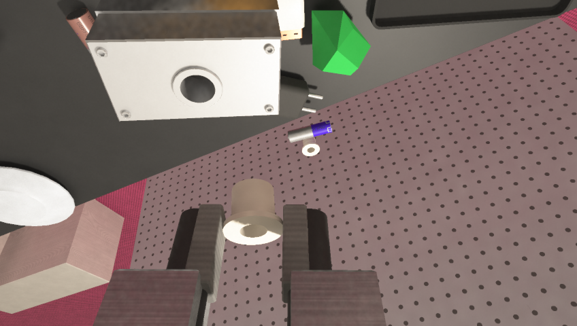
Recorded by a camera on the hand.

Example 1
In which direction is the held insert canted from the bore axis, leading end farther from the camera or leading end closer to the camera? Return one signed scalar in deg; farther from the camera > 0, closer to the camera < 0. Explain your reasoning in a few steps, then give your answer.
Leading end at [252, 190]
10 mm back along its center line: [253, 214]
If it were straight, that would be at [254, 213]
The difference has a component of 0.8 px farther from the camera
At about 1.57 px/mm, that's 0.8 / 1.57 = 0.5 mm
Its rear end leans asin(0.5 / 10) = 3° that way, so its leading end points closer to the camera
So: -3
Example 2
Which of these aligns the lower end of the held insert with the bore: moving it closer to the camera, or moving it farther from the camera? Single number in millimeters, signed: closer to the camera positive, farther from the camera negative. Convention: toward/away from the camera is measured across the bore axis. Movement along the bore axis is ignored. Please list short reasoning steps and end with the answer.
Leading end at [252, 190], bore at [197, 89]
Gap along the axis ≈ 67.0 mm
Pushed straight in, it lands at [246, 83]
Its miss has a component of 8.7 px closer to the camera
Scale that way ≈ 1.65 px/mm
Offset = 8.7 / 1.65 = 5.3 mm
So: -5.3
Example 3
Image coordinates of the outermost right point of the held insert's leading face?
[273, 191]
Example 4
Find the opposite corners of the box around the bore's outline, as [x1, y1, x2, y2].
[180, 75, 215, 102]
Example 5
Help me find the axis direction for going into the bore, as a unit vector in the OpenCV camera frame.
[-0.11, -0.75, 0.65]
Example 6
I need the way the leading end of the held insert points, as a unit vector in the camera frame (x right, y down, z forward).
[-0.08, -0.78, 0.62]
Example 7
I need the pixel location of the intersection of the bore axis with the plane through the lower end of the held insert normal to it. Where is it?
[188, 199]
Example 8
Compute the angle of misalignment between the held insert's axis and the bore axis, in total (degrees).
3
